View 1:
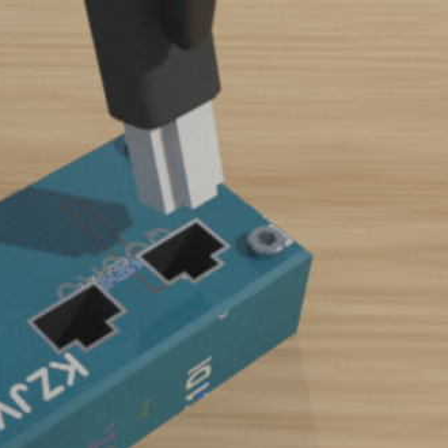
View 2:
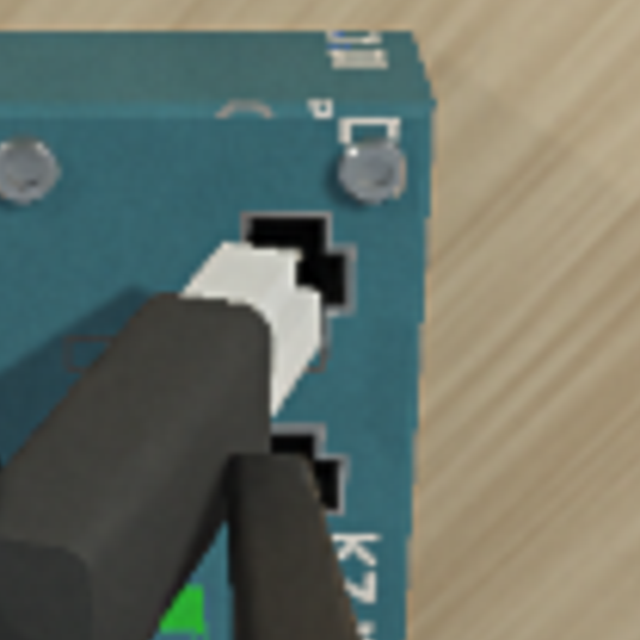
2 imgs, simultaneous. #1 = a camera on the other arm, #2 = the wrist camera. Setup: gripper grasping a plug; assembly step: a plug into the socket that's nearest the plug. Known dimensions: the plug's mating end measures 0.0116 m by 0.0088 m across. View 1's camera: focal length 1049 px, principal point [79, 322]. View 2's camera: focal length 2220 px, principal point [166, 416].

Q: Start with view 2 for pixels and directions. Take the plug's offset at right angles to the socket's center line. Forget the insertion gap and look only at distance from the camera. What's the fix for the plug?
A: Move it away from the camera.
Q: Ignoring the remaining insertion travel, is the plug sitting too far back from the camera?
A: No.
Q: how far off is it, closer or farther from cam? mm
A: closer, 1.9 mm
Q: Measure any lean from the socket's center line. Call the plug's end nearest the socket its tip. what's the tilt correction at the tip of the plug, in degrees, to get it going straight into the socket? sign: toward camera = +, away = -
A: +3°
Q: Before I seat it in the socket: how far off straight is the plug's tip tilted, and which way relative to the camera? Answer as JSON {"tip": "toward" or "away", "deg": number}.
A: {"tip": "away", "deg": 3}
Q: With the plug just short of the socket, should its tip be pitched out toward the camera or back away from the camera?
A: Out toward the camera
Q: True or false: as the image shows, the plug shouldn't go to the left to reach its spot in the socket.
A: True
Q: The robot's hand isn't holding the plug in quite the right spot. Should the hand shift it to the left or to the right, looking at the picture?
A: It should shift it to the right.
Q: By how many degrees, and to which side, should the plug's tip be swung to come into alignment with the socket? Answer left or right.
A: 19 degrees, left
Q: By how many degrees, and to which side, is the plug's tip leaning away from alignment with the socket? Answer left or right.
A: 19 degrees, right
